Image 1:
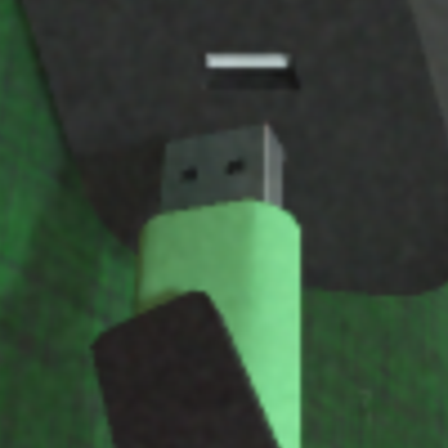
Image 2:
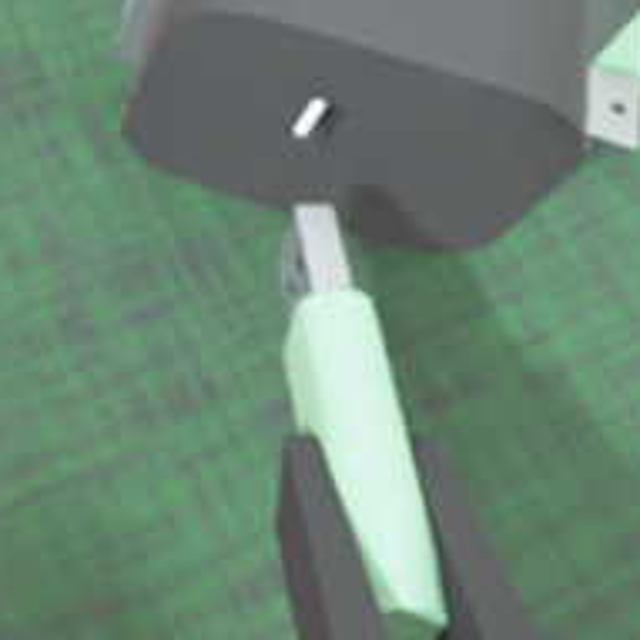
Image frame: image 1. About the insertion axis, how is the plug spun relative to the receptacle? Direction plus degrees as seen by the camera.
CCW 5.9°
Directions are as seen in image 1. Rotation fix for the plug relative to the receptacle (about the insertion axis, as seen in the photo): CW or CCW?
CW
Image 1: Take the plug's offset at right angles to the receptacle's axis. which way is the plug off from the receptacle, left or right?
right
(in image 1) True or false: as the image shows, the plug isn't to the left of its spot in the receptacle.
True
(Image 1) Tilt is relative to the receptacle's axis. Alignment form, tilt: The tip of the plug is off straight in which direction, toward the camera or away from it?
The tip is off straight by 3.6° toward the camera.
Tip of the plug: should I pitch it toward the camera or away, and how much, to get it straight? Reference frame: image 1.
Away, 3.6°
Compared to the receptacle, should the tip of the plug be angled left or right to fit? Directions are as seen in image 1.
Right.
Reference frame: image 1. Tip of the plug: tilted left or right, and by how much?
Left by 20.4°
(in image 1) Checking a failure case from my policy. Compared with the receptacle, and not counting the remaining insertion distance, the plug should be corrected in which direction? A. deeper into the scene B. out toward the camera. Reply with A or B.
A
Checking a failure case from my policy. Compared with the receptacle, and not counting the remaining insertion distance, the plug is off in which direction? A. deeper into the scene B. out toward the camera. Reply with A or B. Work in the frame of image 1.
B
